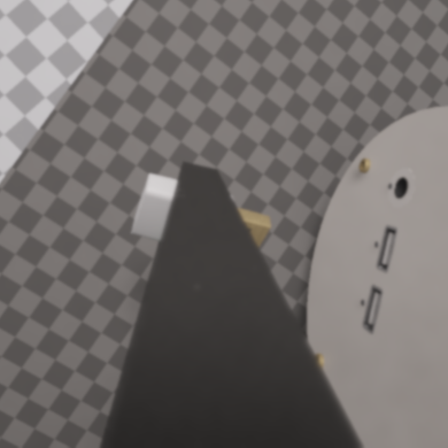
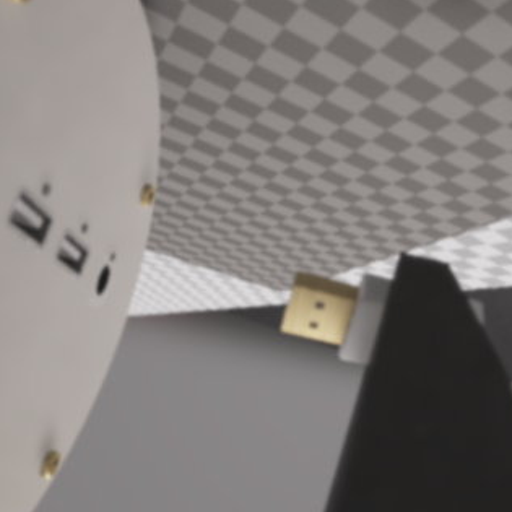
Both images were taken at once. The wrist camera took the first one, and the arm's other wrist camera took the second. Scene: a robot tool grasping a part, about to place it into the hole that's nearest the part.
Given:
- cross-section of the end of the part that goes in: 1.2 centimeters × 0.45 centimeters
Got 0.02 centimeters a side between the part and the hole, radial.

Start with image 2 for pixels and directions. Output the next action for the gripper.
Tilt the part's rear end 3.1° toward the camera, pivoting on its tip. Roll it 35.5° counterclockwise, as seen from its rear end. Move the part 0.6 mm down in the image and 3.5 mm away from the camera. Then push it straight in.
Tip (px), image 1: (262, 235)
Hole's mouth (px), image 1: (386, 248)
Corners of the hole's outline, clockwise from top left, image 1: (386, 227), (396, 230), (386, 270), (377, 266)
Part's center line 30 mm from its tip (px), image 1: (161, 209)
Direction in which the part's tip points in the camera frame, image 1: [0.94, 0.27, 0.19]
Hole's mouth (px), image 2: (73, 254)
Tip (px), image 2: (288, 300)
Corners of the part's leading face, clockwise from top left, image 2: (296, 269), (284, 314), (280, 330), (292, 284)
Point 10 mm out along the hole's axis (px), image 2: (129, 267)
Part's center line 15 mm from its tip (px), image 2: (365, 318)
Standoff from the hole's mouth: 39.6 mm
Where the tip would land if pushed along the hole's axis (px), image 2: (66, 249)
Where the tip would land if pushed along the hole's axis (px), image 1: (384, 259)
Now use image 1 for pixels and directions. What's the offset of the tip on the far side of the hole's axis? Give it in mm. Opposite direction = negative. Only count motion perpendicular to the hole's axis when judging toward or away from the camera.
0.4
